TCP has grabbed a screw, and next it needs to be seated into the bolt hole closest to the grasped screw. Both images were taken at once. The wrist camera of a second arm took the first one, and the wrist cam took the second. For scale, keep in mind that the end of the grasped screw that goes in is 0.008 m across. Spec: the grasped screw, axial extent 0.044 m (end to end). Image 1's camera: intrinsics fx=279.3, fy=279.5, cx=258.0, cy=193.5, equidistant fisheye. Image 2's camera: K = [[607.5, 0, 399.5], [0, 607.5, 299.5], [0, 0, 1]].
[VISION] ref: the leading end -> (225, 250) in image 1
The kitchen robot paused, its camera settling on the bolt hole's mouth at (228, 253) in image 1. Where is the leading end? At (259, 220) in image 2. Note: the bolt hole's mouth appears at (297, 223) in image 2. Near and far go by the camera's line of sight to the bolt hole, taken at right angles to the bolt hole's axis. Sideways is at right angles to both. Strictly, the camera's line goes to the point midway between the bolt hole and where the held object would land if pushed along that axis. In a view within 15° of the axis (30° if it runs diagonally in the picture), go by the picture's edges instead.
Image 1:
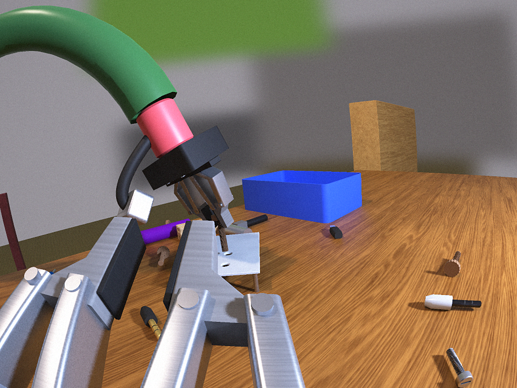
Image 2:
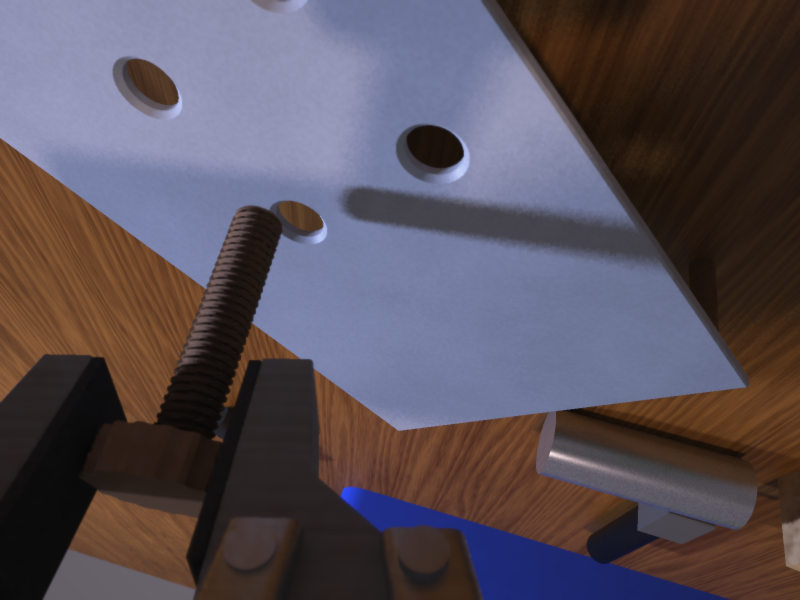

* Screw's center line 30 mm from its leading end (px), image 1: (221, 226)
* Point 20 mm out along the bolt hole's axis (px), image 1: (225, 238)
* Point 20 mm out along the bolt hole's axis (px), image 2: (252, 314)
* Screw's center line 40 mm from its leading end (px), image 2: (172, 464)
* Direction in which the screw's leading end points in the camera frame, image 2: [0.15, -0.83, 0.54]
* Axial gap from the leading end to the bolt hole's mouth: 6 mm
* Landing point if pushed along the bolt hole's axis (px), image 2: (274, 193)
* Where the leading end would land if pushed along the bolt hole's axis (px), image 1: (226, 255)

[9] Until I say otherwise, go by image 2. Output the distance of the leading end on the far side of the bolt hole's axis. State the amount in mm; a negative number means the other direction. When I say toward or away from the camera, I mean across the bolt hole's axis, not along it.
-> -4

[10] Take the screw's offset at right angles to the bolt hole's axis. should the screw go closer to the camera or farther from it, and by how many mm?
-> farther from the camera, 4 mm

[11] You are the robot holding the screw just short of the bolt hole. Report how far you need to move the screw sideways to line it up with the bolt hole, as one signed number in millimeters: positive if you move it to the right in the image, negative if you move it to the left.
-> +6 mm

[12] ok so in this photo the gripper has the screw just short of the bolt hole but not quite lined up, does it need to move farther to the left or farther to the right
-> farther to the right

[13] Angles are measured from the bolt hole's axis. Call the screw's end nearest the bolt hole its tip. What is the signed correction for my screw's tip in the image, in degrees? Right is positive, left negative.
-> 7.2°

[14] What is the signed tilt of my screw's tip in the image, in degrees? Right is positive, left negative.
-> -7.2°

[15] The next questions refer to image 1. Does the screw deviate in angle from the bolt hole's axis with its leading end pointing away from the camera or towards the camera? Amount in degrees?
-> Towards, 7.0°

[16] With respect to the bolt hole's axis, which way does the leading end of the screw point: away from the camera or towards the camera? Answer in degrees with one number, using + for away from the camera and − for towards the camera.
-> -7.0
